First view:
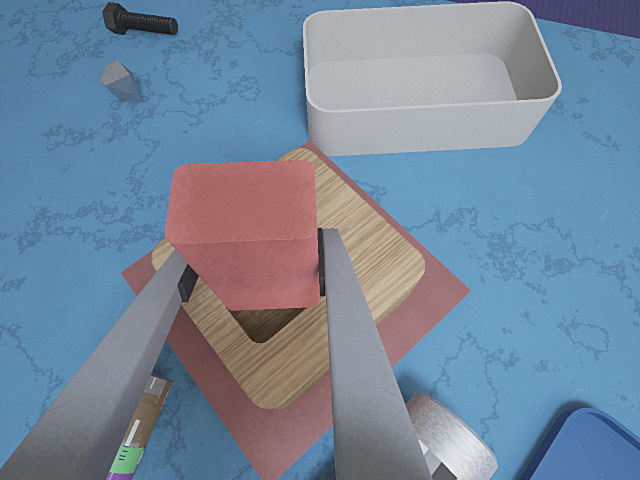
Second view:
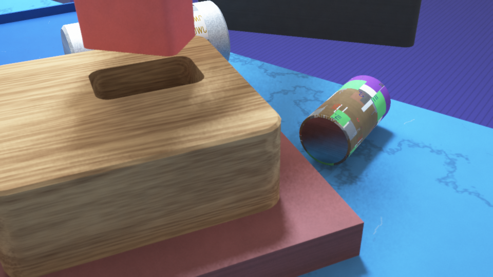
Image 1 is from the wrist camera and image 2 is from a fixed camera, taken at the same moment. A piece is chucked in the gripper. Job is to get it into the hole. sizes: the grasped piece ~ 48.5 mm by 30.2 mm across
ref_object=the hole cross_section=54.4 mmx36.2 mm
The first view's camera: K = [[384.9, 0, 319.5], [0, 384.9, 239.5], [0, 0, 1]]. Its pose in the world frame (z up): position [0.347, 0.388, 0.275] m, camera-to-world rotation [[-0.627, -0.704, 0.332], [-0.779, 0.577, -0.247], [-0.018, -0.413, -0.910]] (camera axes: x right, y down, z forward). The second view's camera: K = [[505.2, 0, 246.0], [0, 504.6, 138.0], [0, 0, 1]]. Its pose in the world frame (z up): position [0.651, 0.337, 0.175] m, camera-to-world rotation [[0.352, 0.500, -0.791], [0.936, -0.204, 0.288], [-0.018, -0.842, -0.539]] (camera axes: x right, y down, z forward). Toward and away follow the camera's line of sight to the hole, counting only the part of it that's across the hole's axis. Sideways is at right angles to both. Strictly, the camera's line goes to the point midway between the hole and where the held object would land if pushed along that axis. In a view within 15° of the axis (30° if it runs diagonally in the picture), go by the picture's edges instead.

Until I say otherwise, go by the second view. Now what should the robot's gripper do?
Twist the piece 39° counterclockwise, as seen from its upper end. Then push it straight in.

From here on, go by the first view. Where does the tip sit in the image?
[272, 280]

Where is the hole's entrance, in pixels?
[277, 292]

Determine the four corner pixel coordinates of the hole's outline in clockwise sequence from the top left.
[219, 299], [293, 241], [333, 285], [258, 349]

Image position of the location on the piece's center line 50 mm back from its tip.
[257, 241]

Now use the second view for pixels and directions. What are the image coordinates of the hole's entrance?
[146, 76]

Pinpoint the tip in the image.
[140, 40]

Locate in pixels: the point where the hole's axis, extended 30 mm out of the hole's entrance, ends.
[138, 19]

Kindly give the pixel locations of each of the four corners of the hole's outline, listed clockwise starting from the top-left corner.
[86, 71], [187, 54], [208, 80], [97, 102]

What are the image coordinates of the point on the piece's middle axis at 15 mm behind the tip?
[136, 10]

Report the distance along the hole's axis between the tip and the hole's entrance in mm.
19 mm

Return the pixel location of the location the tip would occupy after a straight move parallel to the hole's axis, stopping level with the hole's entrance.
[145, 76]

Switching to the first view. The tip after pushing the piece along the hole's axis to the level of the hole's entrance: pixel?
[277, 291]

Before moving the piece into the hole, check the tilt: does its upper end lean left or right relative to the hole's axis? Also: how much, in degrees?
Right, 1°
